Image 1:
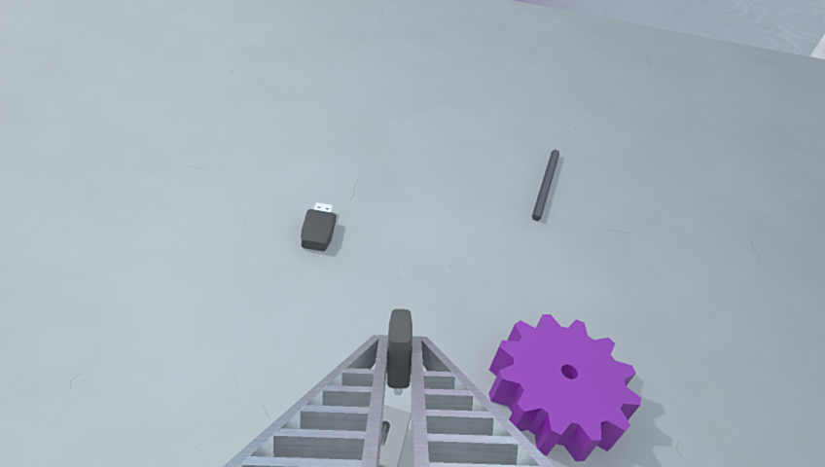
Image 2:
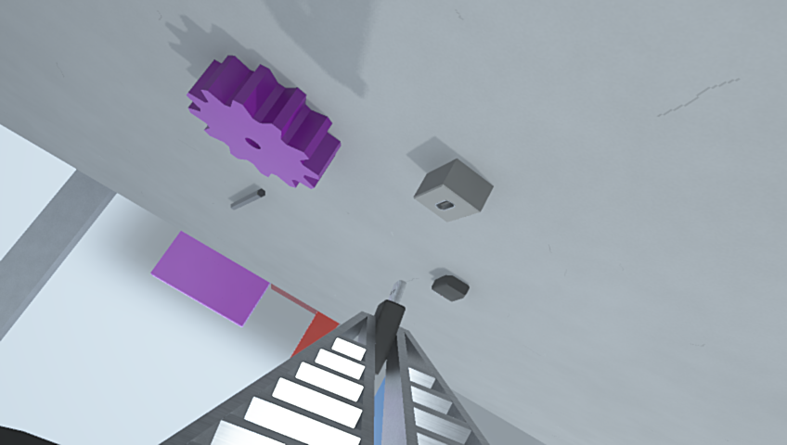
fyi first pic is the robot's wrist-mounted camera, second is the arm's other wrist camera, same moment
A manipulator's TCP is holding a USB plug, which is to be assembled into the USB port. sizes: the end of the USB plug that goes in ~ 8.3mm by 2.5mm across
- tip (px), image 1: x=398, y=382
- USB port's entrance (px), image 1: x=383, y=433
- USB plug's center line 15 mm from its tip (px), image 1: x=399, y=351
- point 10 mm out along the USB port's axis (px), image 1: x=387, y=416
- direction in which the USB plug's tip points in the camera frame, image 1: [-0.04, 0.72, 0.69]
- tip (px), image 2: x=400, y=283
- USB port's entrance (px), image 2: x=444, y=205
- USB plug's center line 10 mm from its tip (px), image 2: x=388, y=315
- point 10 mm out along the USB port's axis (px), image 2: x=429, y=232
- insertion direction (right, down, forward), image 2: [0.47, -0.82, 0.33]
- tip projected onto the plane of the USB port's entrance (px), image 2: x=443, y=205
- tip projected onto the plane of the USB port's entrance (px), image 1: x=384, y=431

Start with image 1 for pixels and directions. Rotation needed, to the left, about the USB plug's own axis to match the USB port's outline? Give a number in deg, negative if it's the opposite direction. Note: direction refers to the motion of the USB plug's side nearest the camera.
12

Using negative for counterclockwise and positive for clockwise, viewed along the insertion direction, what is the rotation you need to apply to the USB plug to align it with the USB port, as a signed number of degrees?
+12°

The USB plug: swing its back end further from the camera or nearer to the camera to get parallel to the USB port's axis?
further

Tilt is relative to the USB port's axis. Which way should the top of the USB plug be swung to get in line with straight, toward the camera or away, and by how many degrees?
Away from the camera, 2°

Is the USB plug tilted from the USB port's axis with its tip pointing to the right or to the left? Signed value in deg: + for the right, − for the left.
7

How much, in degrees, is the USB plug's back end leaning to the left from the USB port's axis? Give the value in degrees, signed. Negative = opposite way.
7

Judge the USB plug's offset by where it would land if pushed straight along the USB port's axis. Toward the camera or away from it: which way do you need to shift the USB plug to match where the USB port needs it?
Toward

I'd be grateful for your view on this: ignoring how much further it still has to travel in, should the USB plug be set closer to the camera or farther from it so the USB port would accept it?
closer

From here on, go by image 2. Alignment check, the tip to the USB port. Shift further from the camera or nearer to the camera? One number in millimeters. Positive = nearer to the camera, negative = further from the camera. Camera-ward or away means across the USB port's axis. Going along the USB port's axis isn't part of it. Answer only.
0.6

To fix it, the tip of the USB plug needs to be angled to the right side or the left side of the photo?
It needs to be angled to the right side.

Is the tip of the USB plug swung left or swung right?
It's swung left.
